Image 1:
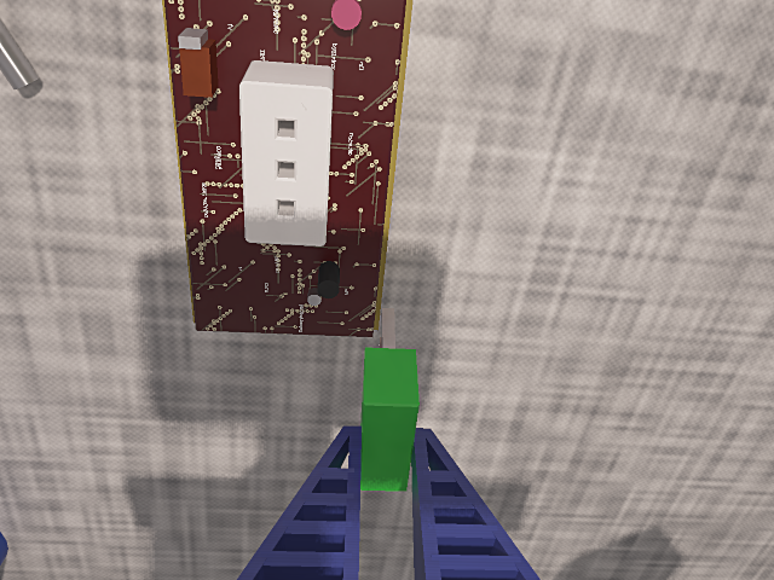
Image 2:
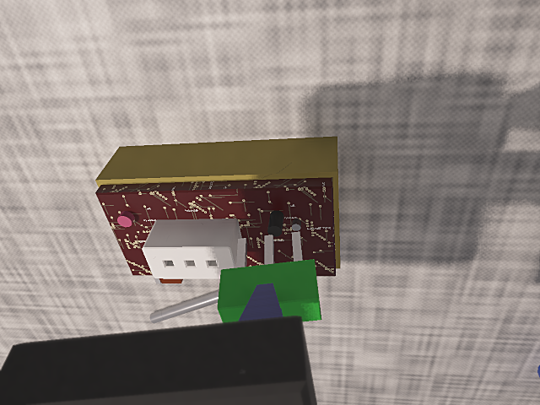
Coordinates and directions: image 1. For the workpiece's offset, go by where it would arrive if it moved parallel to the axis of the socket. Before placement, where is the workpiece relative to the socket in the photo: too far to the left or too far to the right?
It's too far to the right.

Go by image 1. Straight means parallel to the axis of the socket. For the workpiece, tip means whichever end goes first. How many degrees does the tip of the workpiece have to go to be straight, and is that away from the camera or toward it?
6.6°, away from the camera

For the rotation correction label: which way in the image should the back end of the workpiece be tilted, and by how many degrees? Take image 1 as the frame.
Right, 2.2°

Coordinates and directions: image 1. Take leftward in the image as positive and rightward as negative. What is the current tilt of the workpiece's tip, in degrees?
-2.2°

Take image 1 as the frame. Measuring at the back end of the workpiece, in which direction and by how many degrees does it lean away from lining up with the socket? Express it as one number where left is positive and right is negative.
+2.2°

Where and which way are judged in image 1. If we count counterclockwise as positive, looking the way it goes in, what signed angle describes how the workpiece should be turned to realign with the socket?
-1.9°

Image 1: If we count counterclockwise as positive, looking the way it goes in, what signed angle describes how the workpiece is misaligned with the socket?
1.9°

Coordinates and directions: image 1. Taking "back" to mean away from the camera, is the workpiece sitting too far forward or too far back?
too far back

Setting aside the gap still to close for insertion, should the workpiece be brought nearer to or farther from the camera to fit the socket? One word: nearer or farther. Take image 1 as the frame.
nearer
